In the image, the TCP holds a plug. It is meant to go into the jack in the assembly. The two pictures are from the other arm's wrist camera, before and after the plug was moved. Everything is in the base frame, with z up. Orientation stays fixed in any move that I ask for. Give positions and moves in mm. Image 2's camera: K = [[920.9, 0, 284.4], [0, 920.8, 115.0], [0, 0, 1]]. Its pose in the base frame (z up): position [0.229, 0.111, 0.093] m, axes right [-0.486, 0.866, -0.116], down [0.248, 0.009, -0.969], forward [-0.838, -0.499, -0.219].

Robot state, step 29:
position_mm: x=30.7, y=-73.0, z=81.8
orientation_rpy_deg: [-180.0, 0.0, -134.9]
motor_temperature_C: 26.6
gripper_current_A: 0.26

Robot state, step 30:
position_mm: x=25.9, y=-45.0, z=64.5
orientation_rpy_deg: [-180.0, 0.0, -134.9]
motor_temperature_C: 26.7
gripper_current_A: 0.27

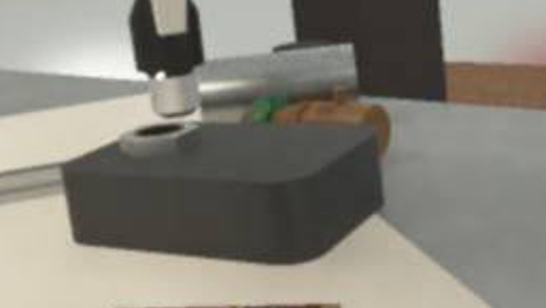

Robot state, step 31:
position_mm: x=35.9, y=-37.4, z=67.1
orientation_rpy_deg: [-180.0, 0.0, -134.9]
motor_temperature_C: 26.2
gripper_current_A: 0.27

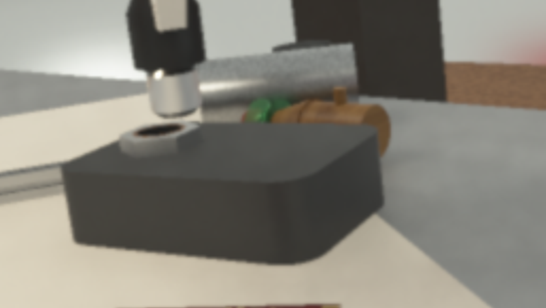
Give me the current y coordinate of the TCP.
-37.4 mm
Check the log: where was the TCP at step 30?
x=25.9, y=-45.0, z=64.5
